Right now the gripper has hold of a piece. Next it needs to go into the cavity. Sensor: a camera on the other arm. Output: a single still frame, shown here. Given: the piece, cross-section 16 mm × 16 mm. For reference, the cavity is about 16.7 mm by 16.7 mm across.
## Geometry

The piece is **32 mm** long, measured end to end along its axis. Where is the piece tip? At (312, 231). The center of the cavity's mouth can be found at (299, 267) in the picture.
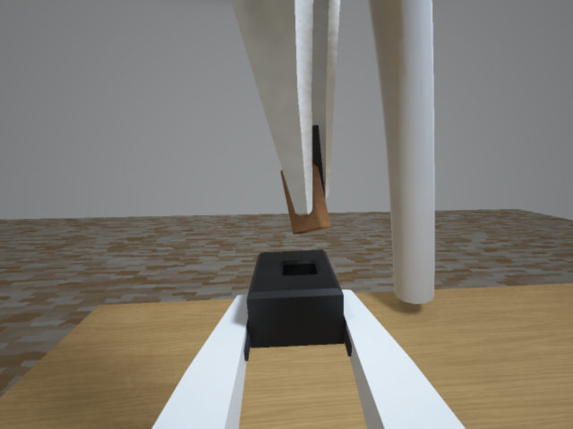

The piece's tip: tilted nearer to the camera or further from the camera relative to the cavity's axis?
Nearer
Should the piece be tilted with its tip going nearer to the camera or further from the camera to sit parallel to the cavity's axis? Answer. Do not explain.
Further
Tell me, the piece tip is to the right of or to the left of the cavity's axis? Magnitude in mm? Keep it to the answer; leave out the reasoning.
Right, 7 mm
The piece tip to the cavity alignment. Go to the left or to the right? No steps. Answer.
Left
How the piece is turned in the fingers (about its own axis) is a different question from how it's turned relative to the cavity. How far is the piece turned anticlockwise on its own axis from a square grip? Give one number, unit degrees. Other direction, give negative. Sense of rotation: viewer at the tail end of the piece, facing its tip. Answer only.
4
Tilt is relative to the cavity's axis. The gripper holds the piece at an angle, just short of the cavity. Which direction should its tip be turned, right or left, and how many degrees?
Left, 10 degrees
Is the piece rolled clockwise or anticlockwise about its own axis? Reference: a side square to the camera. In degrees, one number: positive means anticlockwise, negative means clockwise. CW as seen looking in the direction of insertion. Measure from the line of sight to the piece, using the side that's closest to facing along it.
-17
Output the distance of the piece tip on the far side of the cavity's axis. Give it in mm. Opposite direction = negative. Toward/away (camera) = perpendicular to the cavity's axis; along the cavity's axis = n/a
3
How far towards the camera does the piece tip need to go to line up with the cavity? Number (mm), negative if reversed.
3
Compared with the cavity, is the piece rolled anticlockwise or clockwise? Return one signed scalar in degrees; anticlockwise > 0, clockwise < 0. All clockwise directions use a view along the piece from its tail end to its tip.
-21
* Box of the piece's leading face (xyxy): [293, 227, 330, 234]
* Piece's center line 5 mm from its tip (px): (310, 221)
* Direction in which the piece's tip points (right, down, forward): [0.20, 0.97, -0.12]
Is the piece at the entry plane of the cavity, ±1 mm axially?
No
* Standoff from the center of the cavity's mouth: 17 mm
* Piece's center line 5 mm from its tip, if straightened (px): (312, 221)
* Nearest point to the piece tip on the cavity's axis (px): (298, 233)
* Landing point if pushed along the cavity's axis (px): (313, 264)
